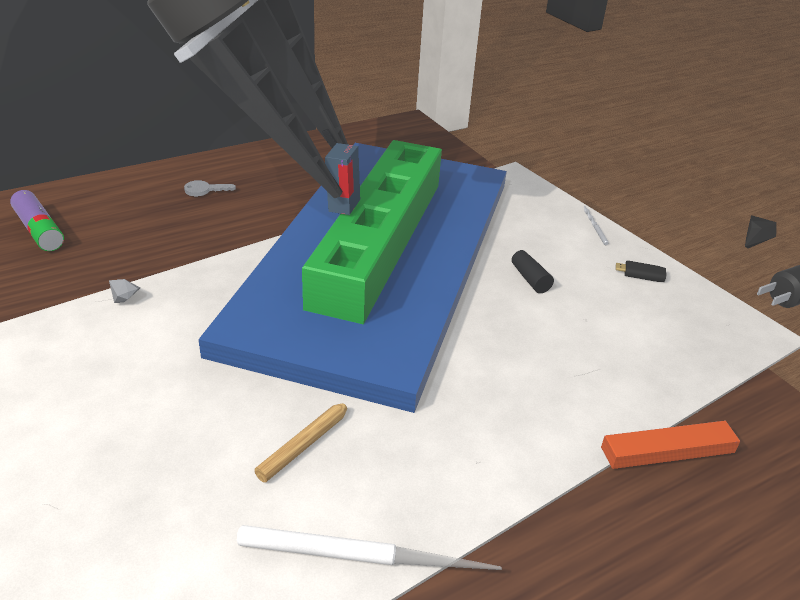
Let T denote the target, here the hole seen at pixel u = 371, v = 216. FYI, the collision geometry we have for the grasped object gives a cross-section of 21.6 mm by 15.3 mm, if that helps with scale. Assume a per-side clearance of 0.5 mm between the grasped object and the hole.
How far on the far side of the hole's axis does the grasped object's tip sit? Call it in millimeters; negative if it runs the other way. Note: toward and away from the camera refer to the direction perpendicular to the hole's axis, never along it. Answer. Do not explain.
9.5

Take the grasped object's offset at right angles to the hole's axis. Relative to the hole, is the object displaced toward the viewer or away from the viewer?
Away from the viewer

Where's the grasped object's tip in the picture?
[344, 205]

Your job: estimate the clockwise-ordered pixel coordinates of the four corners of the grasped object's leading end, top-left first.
[339, 196], [360, 199], [349, 215], [328, 211]

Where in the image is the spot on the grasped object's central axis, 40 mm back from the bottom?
[341, 152]

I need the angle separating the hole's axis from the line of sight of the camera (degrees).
58°

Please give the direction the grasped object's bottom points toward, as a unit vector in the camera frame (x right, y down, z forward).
[0.00, 0.80, 0.60]

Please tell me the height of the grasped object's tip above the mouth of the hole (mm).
1.7 mm

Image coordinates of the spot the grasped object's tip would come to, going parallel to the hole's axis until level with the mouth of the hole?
[344, 207]
